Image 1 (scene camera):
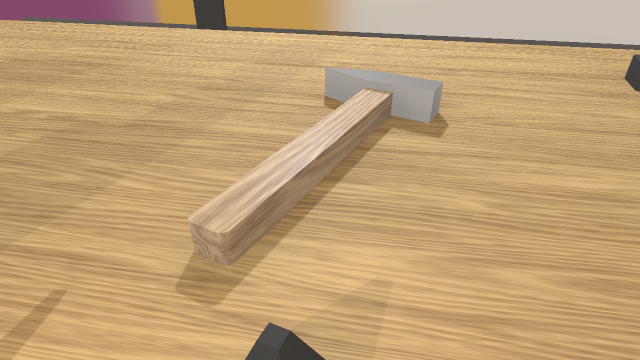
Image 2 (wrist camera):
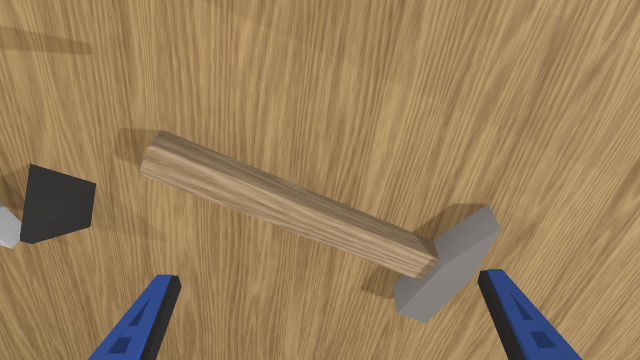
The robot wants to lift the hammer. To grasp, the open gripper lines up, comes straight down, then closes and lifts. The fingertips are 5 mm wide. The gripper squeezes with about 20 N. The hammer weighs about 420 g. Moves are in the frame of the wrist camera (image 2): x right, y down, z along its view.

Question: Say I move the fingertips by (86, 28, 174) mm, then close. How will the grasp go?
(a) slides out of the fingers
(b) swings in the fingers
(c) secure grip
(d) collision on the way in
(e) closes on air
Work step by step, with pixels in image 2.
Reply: Open fingertips: (387, 260) and (507, 258)
Their height above the table: 11 mm
Way in: a finger hits the hammer at (386, 267).
Answer: d
